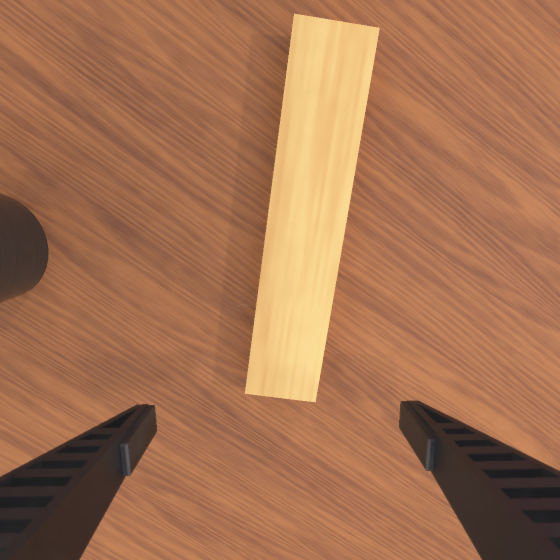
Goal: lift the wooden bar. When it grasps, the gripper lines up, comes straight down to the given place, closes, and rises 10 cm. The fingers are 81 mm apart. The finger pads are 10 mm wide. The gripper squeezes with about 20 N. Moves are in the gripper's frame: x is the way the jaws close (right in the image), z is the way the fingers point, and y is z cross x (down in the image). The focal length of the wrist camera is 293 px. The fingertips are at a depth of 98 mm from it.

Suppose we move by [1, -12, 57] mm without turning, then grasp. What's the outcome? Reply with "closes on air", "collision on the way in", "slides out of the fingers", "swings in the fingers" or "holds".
holds

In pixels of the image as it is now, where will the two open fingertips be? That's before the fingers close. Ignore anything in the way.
[201, 327] and [357, 325]
